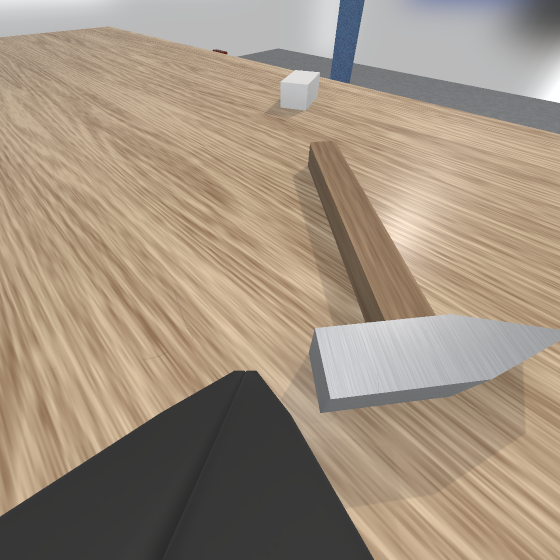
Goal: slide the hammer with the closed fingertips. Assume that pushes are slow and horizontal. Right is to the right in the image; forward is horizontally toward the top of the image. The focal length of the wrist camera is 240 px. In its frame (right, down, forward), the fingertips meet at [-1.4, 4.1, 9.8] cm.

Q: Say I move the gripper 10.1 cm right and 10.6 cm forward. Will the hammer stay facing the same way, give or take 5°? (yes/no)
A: no

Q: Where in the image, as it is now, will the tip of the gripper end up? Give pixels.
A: [408, 216]

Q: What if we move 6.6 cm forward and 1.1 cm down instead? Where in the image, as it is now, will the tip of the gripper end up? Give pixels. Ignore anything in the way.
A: [257, 271]

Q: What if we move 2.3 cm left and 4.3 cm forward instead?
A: [208, 293]

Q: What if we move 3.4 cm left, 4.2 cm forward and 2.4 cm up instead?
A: [171, 262]

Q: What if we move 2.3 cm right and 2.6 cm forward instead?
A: [299, 322]

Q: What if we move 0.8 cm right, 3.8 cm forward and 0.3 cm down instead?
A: [267, 304]
